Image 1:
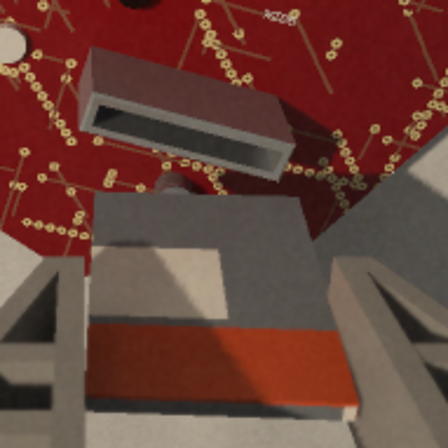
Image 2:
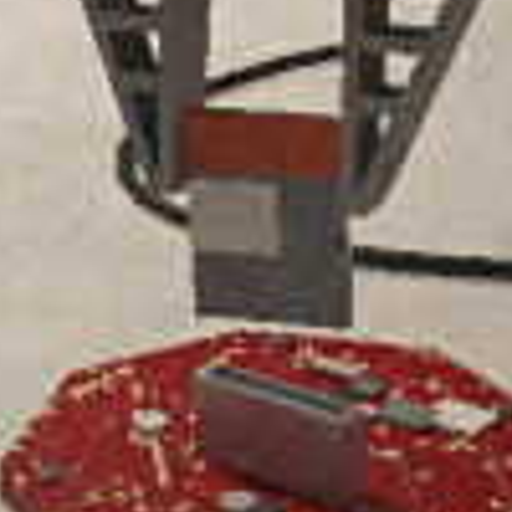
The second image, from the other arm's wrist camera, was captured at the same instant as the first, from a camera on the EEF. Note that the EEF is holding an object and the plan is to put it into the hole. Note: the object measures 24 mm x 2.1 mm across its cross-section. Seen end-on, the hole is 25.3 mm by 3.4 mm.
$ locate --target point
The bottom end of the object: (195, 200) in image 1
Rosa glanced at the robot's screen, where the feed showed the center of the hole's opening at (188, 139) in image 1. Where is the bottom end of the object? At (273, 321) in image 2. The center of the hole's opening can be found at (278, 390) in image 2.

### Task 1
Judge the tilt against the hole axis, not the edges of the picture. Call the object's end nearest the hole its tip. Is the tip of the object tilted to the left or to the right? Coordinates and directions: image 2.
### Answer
The tip is tilted to the right.

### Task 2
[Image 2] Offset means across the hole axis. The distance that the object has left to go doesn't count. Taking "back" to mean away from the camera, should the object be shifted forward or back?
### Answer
back

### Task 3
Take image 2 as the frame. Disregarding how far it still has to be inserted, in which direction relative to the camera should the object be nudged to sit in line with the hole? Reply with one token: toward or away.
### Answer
away

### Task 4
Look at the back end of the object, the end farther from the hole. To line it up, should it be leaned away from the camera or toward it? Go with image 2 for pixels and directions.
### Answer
Toward it

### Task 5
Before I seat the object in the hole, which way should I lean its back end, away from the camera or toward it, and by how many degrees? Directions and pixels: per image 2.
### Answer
Toward the camera, by 2 degrees.

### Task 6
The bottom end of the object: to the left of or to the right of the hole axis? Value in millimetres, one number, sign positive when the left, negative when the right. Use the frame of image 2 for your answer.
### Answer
1

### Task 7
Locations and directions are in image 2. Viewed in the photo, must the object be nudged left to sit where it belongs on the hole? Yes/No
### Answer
No

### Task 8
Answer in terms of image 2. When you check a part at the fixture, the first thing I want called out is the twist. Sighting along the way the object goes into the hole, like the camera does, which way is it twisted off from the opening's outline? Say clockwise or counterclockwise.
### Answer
counterclockwise
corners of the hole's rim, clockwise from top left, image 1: (99, 104), (283, 152), (273, 173), (91, 126)
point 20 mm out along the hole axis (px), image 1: (207, 234)
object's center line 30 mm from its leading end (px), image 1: (218, 392)
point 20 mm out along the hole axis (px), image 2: (278, 267)
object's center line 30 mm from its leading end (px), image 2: (265, 125)
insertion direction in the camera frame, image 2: [0.02, 0.87, 0.49]
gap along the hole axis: 12 mm
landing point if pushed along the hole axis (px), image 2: (273, 393)
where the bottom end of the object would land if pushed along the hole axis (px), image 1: (185, 147)

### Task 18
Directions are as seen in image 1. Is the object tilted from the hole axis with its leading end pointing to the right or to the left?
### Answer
right

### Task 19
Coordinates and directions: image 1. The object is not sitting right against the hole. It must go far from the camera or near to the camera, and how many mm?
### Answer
Near to the camera, by 1 mm.
